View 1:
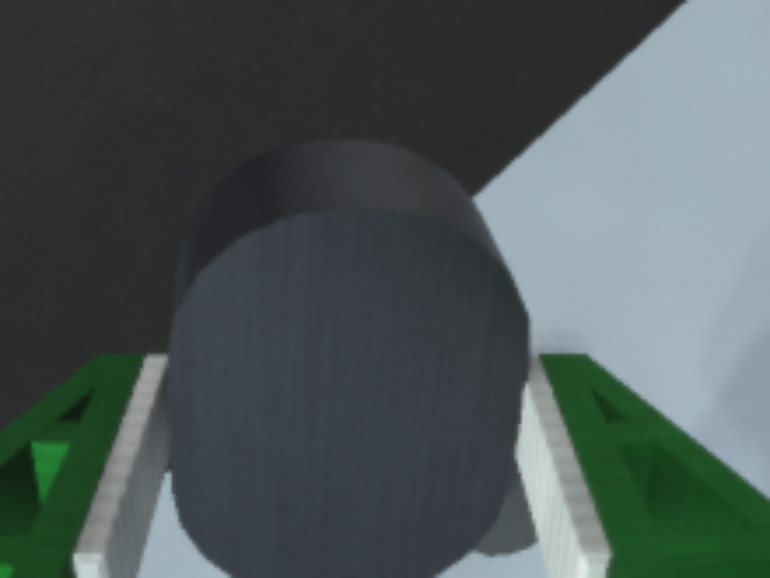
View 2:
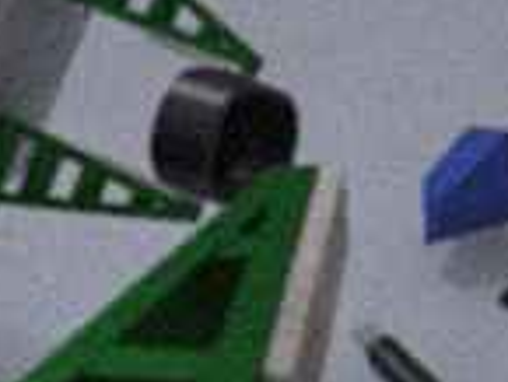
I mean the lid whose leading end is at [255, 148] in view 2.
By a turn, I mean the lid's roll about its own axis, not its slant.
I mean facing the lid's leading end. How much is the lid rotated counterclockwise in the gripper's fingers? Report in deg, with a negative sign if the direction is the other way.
3

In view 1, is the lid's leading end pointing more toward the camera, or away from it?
away

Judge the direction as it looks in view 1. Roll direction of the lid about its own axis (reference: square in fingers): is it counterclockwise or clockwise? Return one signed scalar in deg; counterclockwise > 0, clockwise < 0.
-3

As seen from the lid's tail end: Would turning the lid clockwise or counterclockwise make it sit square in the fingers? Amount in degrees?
3° counterclockwise

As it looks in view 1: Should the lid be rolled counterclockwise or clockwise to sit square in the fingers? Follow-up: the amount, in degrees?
3° counterclockwise
